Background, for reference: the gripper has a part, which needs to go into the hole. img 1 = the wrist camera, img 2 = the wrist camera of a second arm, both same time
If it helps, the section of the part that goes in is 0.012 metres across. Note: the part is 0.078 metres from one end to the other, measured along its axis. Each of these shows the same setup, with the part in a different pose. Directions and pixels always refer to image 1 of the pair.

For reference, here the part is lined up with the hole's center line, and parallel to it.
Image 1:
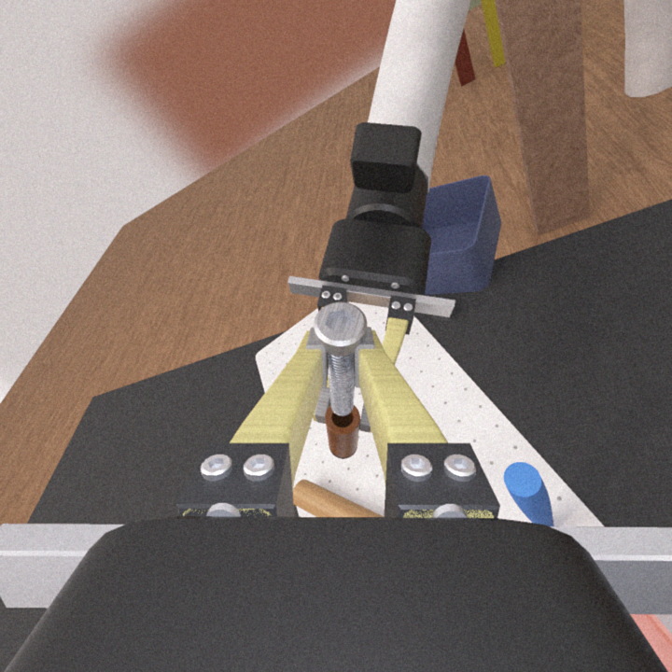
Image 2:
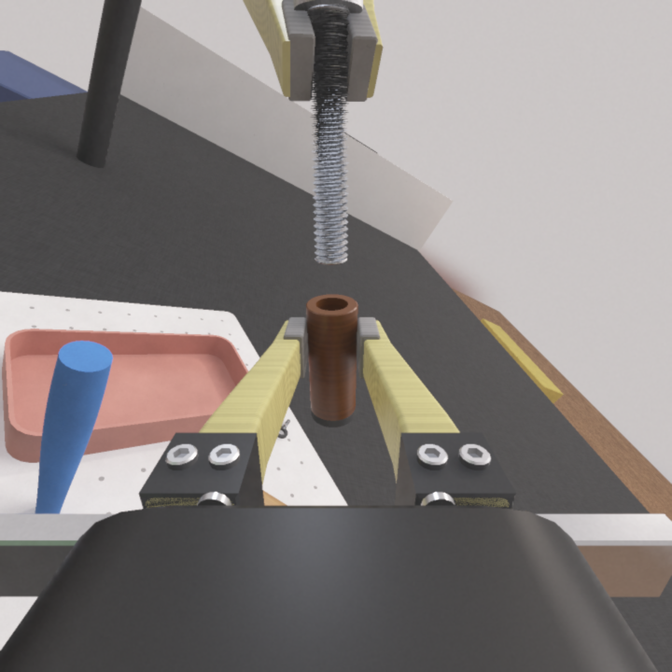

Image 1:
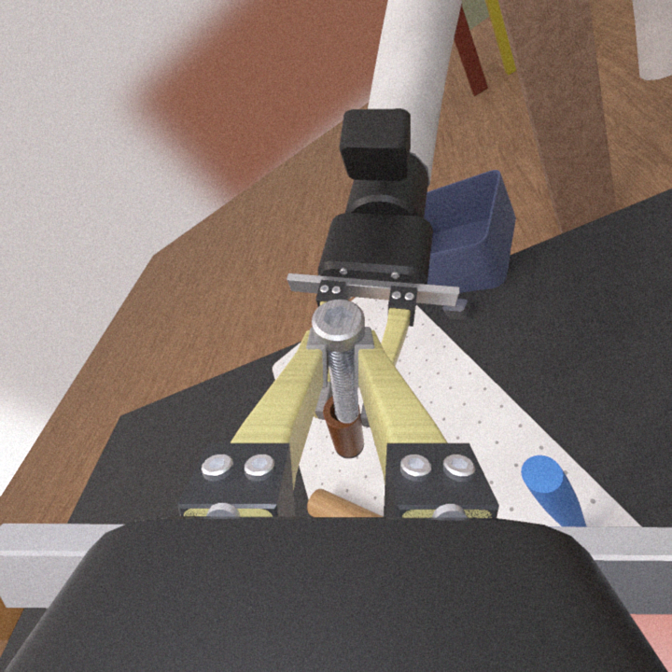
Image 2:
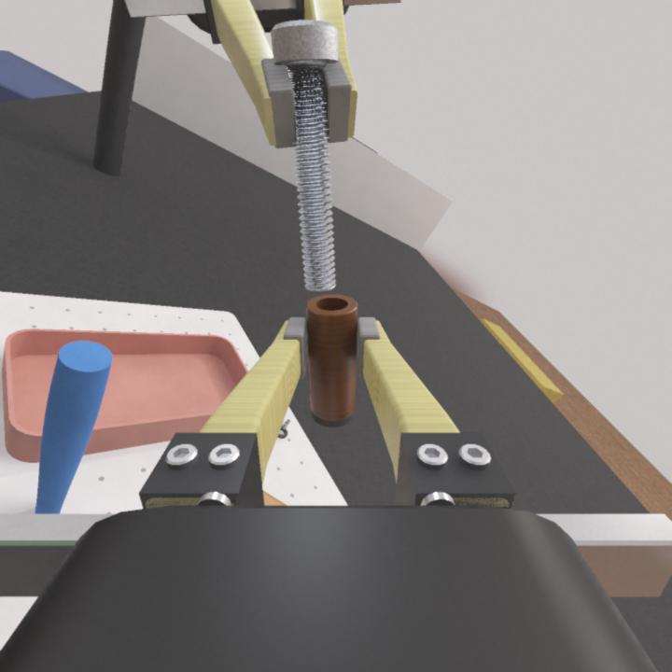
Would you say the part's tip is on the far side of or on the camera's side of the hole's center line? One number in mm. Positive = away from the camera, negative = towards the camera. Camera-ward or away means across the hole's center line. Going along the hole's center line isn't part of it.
-4.8
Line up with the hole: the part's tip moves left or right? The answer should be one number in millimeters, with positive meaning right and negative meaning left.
-2.7
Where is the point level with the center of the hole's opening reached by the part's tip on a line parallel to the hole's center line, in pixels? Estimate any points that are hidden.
[348, 417]
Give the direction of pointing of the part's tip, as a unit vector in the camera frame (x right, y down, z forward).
[0.07, 0.60, 0.80]

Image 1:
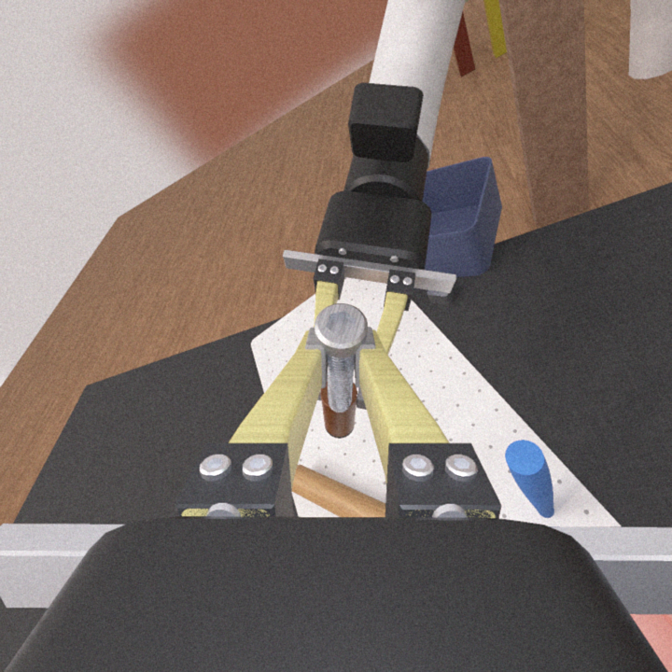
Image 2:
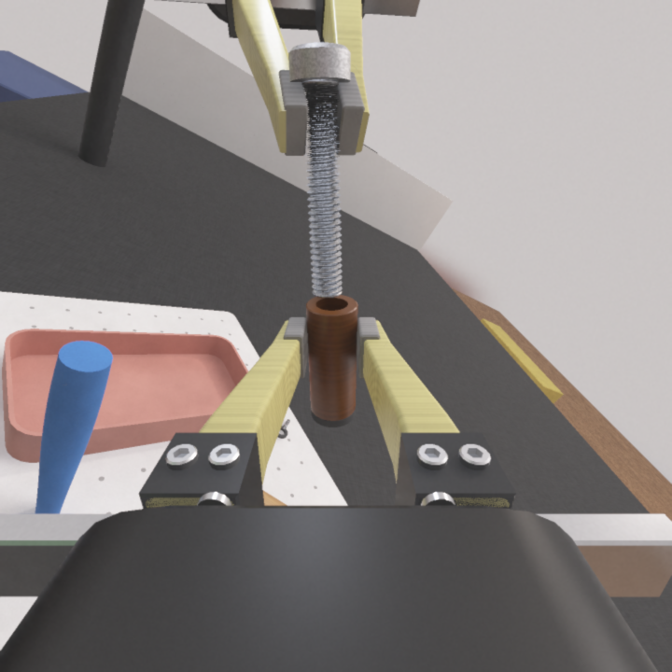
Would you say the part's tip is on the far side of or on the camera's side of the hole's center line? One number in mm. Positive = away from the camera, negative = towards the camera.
-6.6
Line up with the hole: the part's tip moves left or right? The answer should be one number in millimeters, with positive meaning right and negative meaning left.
-0.4
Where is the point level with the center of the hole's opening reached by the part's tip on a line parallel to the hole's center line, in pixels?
[339, 403]
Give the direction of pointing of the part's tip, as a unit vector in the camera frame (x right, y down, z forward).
[0.00, 0.50, 0.86]

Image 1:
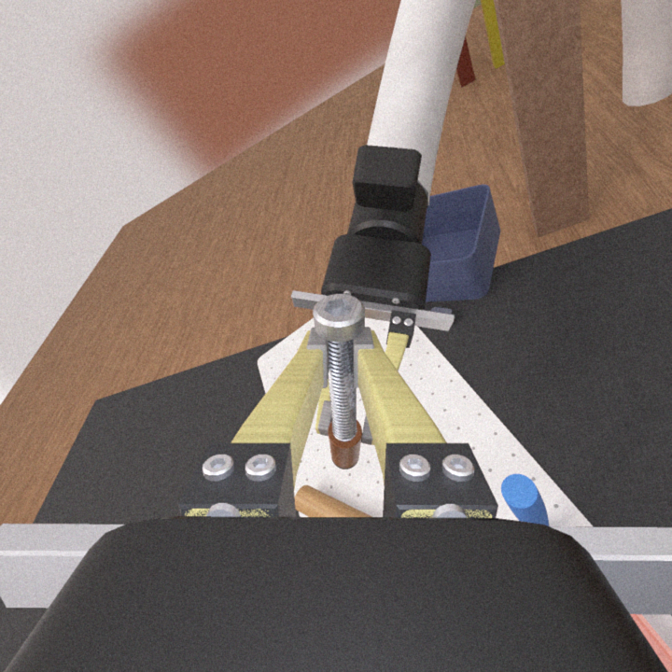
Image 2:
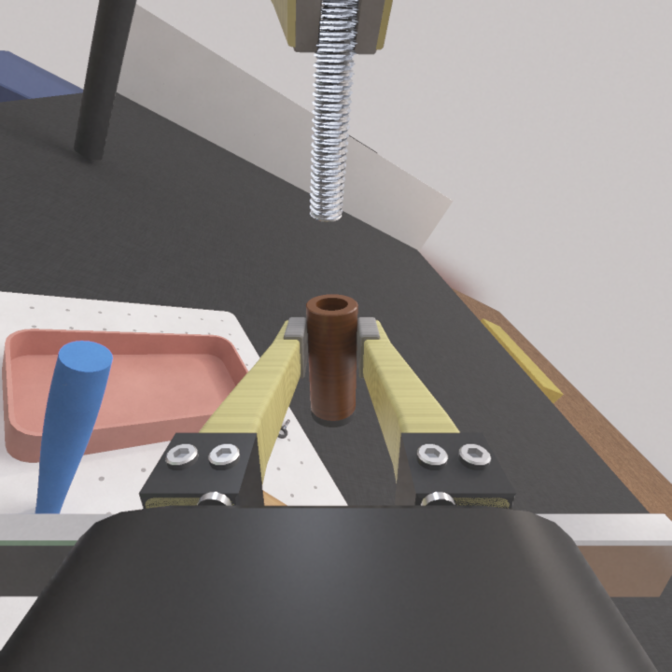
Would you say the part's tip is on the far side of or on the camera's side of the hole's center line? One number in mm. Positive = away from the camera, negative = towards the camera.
-10.2
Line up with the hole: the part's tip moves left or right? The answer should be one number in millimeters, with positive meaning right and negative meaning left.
+0.1
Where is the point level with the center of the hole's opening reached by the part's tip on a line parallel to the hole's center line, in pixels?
[345, 448]
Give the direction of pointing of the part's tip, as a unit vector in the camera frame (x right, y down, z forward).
[0.04, 0.74, 0.67]

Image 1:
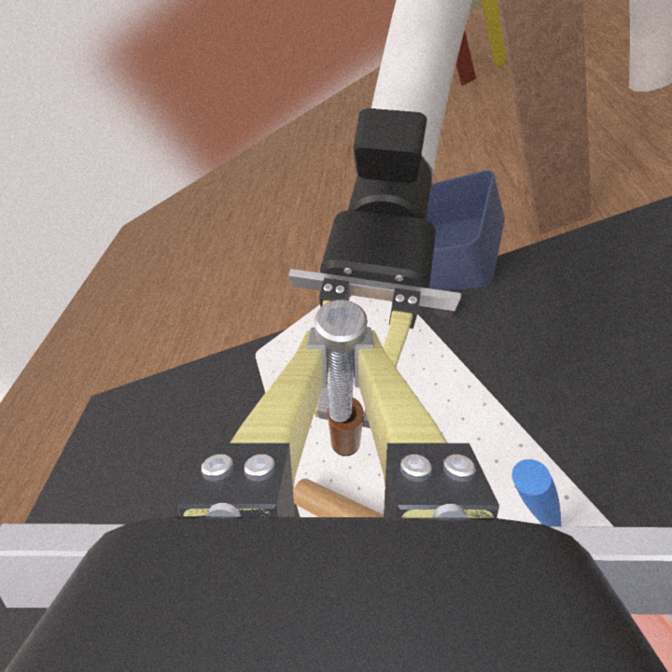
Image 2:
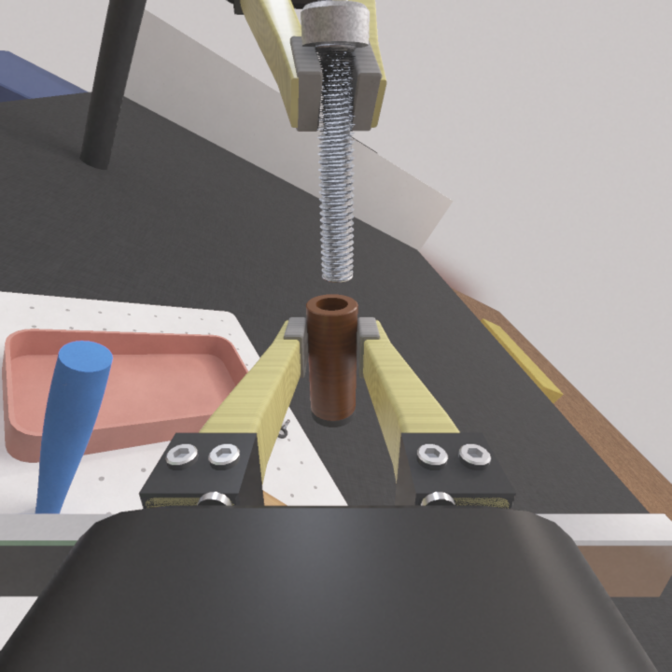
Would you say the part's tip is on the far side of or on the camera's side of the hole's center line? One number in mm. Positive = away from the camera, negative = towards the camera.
-3.1
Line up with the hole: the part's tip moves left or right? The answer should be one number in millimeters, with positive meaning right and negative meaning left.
+2.9
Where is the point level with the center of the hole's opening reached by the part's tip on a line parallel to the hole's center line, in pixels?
[340, 418]
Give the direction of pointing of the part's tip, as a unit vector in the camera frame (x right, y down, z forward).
[0.00, 0.58, 0.81]

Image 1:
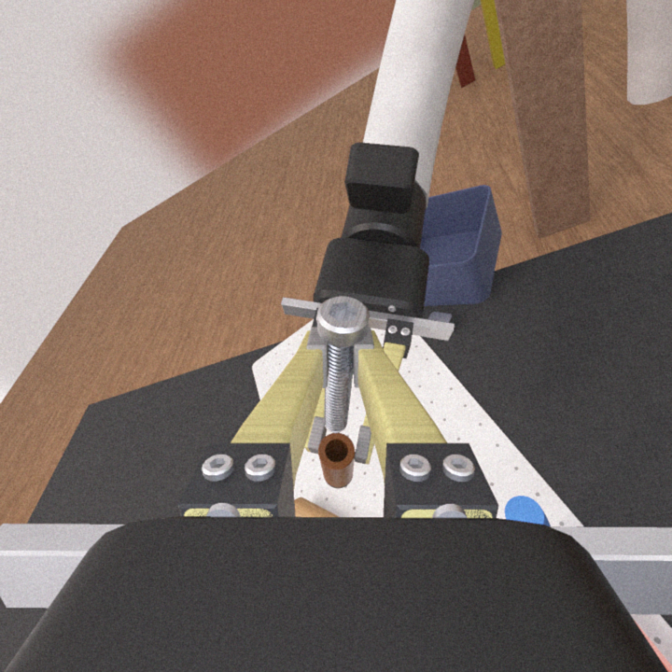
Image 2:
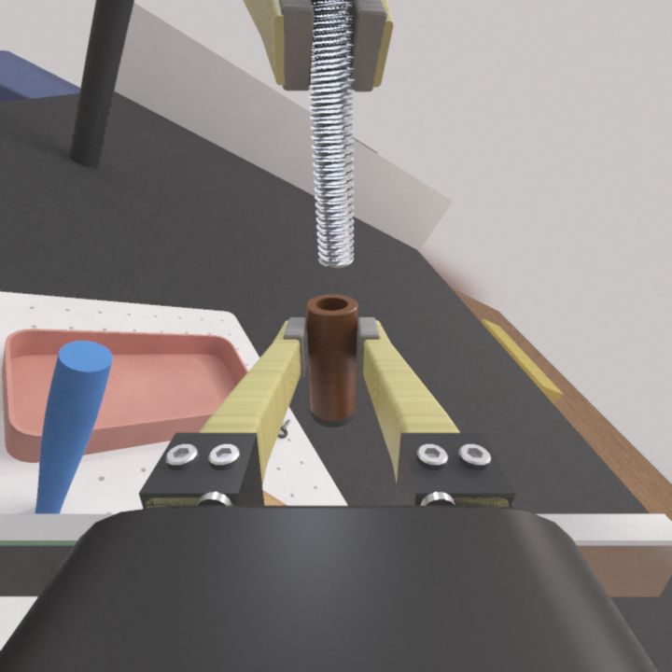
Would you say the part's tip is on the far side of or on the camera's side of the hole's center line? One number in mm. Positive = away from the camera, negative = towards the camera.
+8.5
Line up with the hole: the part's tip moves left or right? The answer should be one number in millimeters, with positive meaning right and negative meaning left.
-0.6
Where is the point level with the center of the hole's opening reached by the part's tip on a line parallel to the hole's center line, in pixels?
[336, 434]
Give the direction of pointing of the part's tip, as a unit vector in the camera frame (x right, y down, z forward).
[-0.04, 0.67, 0.74]
